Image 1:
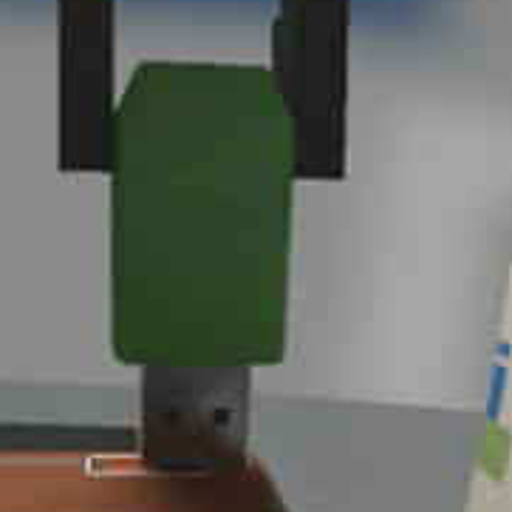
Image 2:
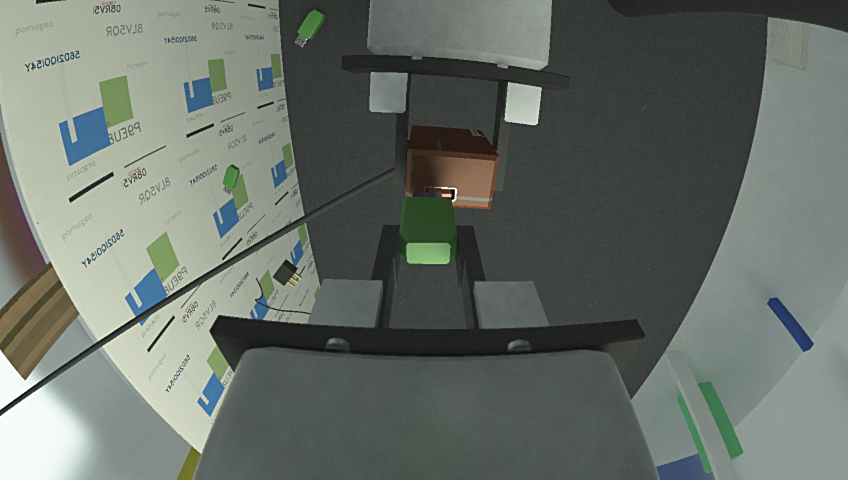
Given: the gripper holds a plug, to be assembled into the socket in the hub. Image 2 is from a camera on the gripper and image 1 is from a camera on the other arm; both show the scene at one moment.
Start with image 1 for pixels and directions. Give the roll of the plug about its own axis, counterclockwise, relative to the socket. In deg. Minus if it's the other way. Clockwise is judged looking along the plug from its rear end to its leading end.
3
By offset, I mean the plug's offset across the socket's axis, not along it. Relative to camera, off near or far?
Far
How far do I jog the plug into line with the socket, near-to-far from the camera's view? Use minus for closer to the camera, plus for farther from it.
-2.0 mm
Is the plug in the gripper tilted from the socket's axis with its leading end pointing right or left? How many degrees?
0°
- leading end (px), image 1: (192, 459)
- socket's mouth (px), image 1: (147, 465)
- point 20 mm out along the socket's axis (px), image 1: (150, 285)
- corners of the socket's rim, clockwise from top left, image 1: (90, 457), (201, 458), (206, 473), (90, 472)
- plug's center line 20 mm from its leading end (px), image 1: (197, 282)
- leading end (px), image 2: (427, 196)
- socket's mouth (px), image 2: (440, 193)
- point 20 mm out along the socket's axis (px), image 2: (442, 216)
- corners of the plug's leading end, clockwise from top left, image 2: (412, 191), (441, 192), (441, 202), (412, 201)
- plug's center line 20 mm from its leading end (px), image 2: (427, 218)
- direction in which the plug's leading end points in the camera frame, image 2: [0.00, -0.51, 0.86]
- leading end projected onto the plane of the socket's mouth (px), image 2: (427, 196)
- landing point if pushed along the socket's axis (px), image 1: (192, 460)
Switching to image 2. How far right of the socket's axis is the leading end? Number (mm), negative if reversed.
-5.3
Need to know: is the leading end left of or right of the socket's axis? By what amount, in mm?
5.3 mm left
